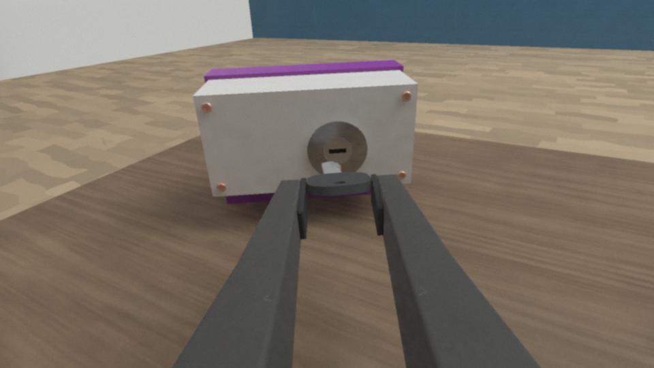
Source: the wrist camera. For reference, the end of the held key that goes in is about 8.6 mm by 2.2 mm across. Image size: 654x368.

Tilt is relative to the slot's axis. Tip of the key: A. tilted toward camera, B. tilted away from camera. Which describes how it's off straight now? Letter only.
B
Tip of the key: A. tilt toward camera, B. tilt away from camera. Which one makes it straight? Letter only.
A
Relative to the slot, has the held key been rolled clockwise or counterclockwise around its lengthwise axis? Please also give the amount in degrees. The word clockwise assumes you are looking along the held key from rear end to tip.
Counterclockwise, 1 degree
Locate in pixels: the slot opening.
[337, 151]
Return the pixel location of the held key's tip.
[330, 163]
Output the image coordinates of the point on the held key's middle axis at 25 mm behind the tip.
[334, 174]
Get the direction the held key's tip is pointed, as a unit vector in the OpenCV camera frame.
[-0.06, -0.21, 0.98]
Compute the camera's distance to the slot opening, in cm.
18.8 cm
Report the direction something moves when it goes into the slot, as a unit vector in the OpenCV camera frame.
[-0.08, -0.45, 0.89]
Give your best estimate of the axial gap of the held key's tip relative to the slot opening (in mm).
14.8 mm
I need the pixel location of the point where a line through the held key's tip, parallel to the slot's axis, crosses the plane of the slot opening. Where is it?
[328, 151]
